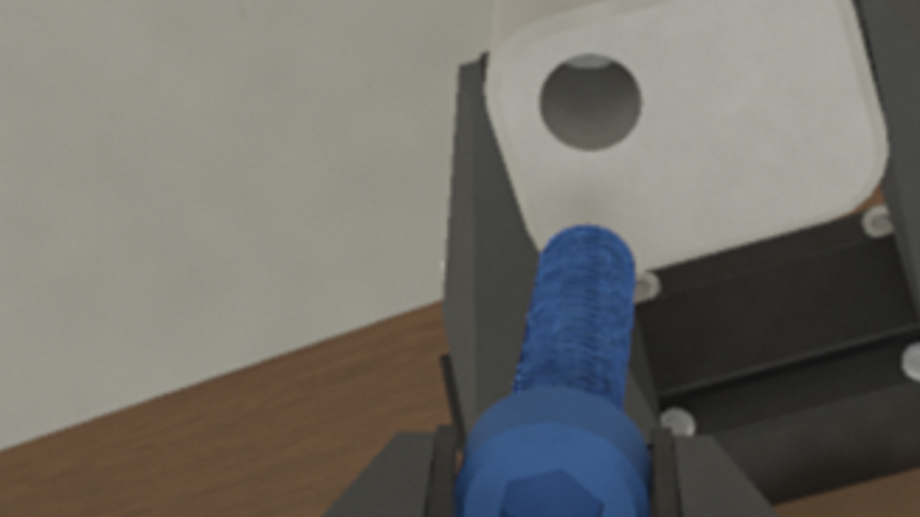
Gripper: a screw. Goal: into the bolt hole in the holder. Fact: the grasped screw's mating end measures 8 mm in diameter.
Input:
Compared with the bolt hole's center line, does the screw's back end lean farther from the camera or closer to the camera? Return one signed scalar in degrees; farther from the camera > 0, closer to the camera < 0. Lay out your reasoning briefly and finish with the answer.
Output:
If it were straight, the screw would be seen about 24° from end-on
It's seen about 24° from end-on
Its back end leans 24 - 24 = 0°
Final answer: 0
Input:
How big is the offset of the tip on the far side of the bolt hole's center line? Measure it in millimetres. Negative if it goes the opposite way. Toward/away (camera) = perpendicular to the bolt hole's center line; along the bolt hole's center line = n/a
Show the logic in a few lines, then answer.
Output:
Tip at (588, 267), bolt hole at (590, 103)
Gap along the axis ≈ 21.8 mm
Pushed straight in, it lands at (586, 168)
Its miss has a component of 65.2 px farther from the camera
Scale that way ≈ 10.52 px/mm
Offset = 65.2 / 10.52 = 6.2 mm
Final answer: 6.2
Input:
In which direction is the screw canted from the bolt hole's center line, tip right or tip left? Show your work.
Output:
Tip at (588, 267)
30 mm back along its center line: (560, 446)
If it were straight, that would be at (591, 450)
The difference has a component of 30.9 px left
At about 15.02 px/mm, that's 30.9 / 15.02 = 2.1 mm
Its back end leans asin(2.1 / 30) = 4° that way, so its tip points right
Final answer: right
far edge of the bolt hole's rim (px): (591, 151)
